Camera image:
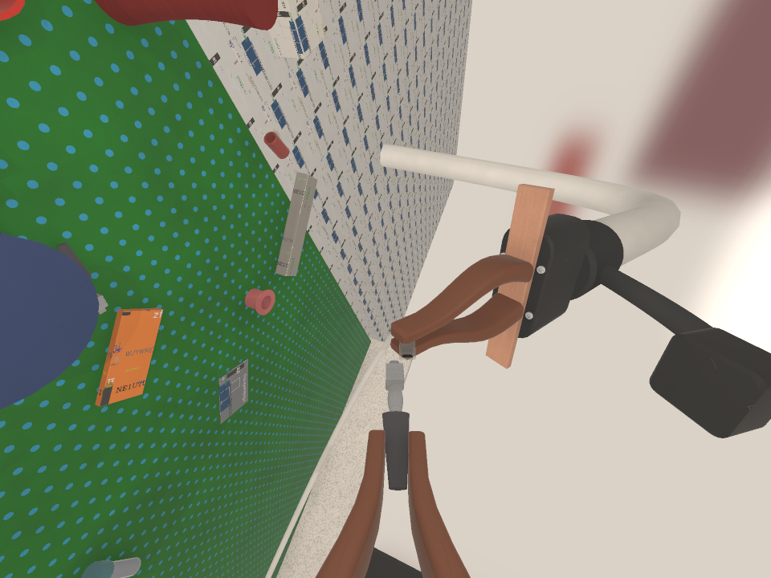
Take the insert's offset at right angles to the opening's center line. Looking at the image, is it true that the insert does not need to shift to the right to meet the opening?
No

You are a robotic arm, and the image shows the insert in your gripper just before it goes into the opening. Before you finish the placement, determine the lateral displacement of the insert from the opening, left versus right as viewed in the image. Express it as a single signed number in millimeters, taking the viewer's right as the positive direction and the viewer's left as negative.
-6 mm

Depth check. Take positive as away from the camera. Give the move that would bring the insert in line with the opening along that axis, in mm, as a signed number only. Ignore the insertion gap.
-3

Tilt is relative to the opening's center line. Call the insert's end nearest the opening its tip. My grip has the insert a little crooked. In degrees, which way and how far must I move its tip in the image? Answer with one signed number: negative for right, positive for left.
-3°

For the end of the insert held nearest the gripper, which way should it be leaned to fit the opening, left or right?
left

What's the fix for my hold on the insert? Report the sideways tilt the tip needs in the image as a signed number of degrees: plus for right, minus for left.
3°
